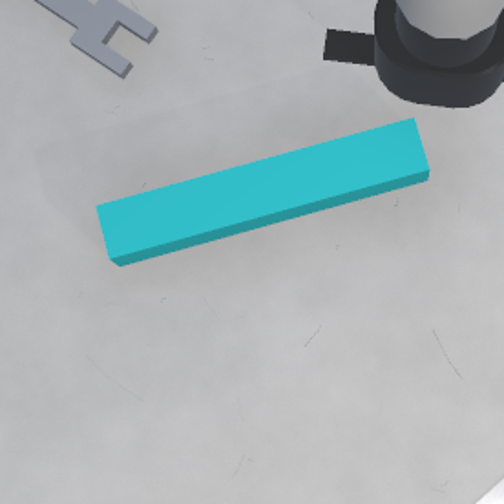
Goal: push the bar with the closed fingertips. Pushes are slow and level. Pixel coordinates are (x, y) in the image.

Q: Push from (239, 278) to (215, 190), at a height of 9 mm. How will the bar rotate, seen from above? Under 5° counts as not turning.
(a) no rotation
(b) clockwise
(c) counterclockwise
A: b
